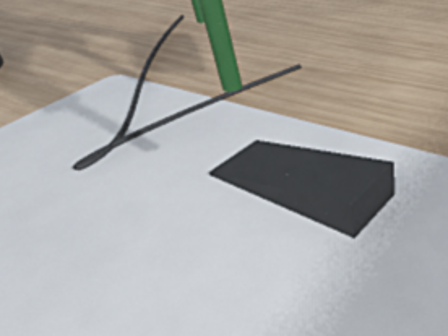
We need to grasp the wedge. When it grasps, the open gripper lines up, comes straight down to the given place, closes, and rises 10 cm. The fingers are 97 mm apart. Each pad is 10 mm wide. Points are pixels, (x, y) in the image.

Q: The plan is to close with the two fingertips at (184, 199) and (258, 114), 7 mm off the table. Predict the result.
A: The fingers miss it, and close on air.
